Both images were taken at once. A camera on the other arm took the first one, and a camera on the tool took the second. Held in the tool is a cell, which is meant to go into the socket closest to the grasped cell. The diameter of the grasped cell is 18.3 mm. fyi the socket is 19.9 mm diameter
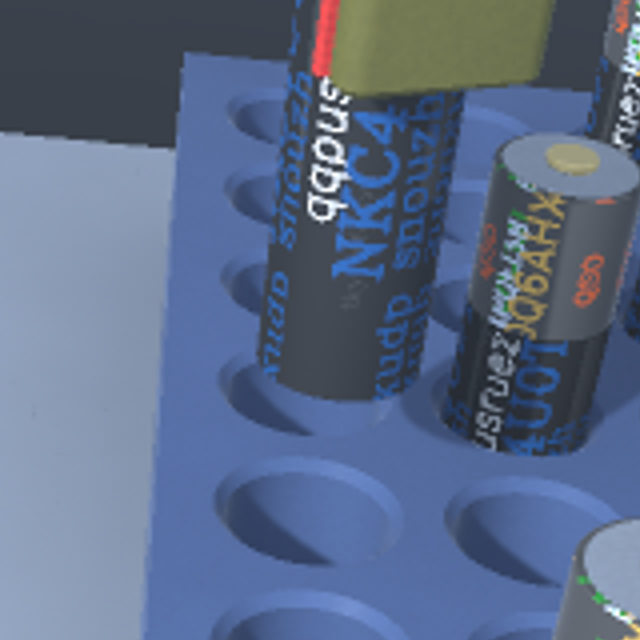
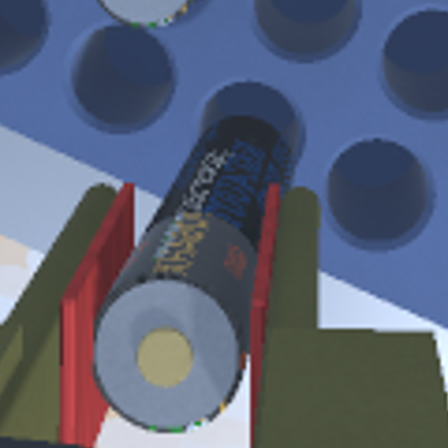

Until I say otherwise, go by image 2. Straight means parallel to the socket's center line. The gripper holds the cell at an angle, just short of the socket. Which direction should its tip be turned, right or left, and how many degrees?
Left, 2 degrees
